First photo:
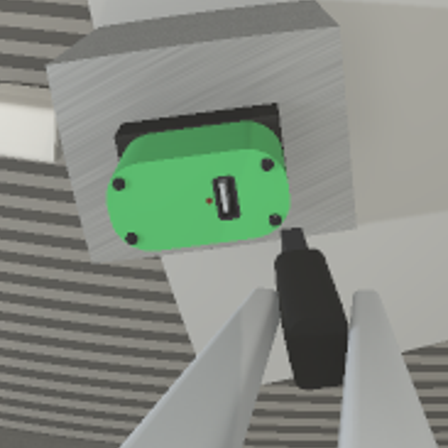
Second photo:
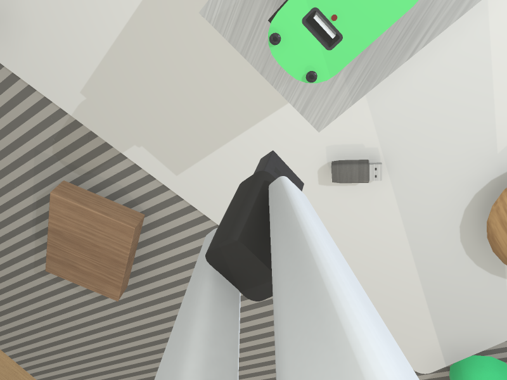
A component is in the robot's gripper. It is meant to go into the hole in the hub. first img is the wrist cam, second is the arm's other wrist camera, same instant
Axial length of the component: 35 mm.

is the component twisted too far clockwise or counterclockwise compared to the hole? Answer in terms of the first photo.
clockwise

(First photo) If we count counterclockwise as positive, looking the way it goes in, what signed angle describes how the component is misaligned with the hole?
-4°

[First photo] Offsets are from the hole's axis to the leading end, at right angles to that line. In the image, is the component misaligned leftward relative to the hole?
No

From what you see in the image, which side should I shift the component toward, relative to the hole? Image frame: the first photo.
The left

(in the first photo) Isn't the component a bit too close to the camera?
Yes

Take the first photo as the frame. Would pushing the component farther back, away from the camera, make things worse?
No

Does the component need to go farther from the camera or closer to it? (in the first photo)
Farther from the camera, by 13 mm.

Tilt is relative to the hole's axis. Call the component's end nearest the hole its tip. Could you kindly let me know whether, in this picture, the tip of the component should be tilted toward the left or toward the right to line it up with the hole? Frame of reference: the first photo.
The tip should be tilted toward the right.

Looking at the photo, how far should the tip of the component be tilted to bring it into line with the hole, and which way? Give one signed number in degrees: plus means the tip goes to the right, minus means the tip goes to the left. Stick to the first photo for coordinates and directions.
3°
